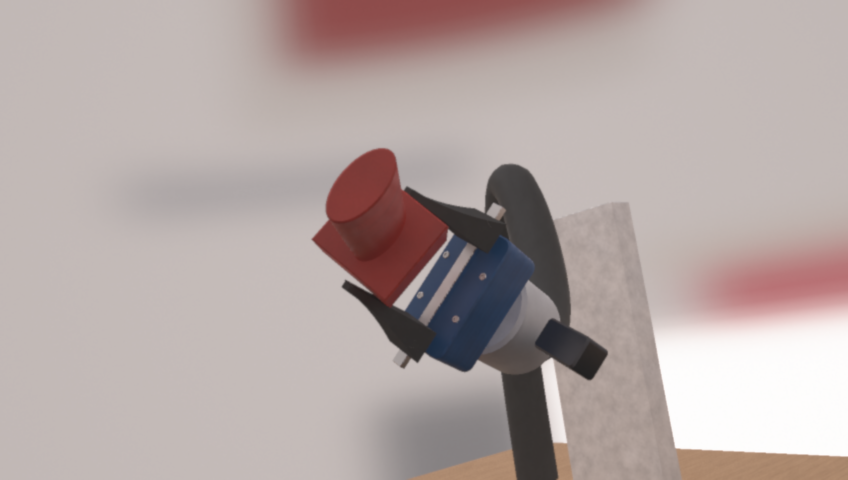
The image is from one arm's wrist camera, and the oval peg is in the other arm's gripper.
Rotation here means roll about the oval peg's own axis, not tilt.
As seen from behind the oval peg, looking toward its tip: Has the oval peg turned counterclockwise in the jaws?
yes
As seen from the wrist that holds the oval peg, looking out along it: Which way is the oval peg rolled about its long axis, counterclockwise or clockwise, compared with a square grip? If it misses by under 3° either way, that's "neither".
counterclockwise
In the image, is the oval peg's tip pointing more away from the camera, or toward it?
toward
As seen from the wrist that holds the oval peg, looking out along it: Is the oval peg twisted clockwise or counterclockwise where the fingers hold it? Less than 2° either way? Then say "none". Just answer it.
counterclockwise
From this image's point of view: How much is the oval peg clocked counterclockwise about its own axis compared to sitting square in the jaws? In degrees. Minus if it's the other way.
-7
